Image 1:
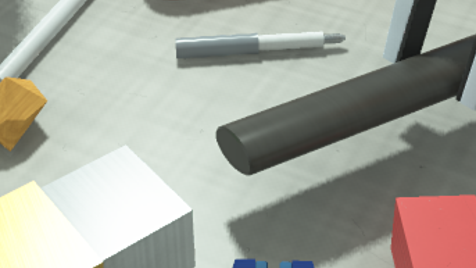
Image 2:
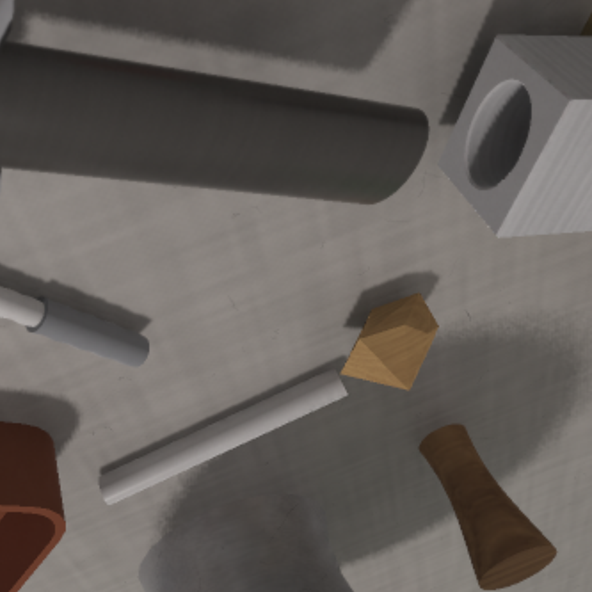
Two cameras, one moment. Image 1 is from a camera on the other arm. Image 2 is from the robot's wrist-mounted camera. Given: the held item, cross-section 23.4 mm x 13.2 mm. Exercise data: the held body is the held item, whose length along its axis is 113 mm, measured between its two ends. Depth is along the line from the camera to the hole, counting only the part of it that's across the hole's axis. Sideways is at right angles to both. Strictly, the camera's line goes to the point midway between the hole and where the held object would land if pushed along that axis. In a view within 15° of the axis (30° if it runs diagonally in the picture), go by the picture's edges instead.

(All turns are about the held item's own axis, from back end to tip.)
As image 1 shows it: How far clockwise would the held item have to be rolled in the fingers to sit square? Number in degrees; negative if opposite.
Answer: 11
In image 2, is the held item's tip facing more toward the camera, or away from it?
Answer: away
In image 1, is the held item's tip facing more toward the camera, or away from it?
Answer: toward
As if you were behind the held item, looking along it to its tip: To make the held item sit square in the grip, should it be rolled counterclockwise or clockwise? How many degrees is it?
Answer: counterclockwise, 11°
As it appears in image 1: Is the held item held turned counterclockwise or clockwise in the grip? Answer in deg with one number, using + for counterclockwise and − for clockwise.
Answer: 11
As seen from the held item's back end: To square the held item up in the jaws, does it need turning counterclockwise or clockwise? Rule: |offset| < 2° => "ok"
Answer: counterclockwise
